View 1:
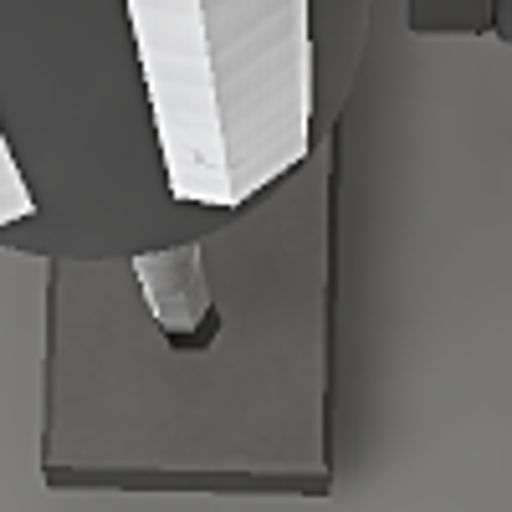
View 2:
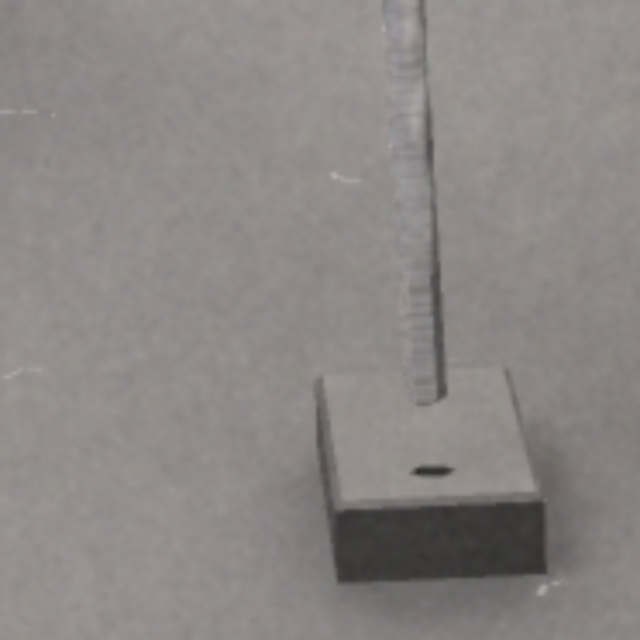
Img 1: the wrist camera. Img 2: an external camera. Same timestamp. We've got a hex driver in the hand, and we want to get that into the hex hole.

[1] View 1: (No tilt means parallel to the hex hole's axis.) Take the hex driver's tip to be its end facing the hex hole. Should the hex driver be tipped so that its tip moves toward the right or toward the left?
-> Its tip should move toward the left.

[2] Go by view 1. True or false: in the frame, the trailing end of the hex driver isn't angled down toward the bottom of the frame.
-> False

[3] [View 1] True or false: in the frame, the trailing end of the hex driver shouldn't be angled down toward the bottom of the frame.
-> True

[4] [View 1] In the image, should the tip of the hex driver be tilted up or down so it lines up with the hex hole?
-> down
